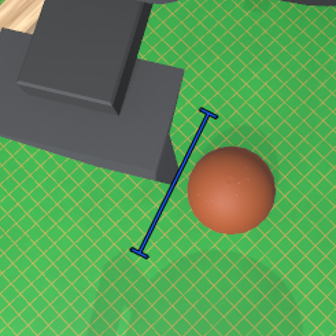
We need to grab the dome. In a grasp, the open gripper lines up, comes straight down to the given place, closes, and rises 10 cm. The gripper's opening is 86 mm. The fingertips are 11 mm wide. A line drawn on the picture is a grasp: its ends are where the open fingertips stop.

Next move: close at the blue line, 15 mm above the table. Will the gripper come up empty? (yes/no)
yes
